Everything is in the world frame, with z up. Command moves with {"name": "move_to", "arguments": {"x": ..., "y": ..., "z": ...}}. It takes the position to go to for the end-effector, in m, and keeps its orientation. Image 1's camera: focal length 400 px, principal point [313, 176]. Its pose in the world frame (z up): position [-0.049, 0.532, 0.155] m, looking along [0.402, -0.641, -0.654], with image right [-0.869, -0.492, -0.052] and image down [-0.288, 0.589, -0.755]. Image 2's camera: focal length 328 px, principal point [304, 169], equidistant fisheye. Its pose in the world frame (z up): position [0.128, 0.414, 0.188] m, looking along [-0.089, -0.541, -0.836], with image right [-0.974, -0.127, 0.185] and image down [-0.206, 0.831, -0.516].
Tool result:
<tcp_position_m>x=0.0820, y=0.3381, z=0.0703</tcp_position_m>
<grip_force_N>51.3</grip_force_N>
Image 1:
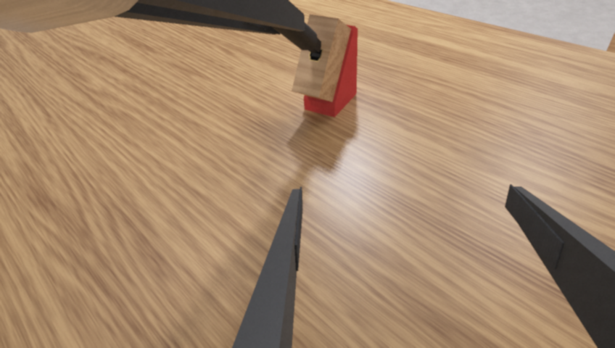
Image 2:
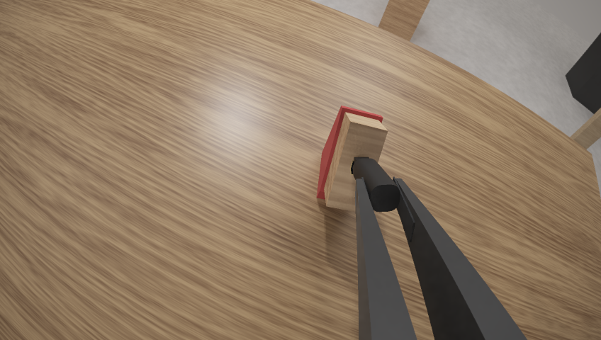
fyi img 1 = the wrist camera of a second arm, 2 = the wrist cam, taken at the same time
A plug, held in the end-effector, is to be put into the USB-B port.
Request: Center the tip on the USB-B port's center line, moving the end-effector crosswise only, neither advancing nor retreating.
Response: {"name": "move_to", "arguments": {"x": 0.0821, "y": 0.3406, "z": 0.0668}}
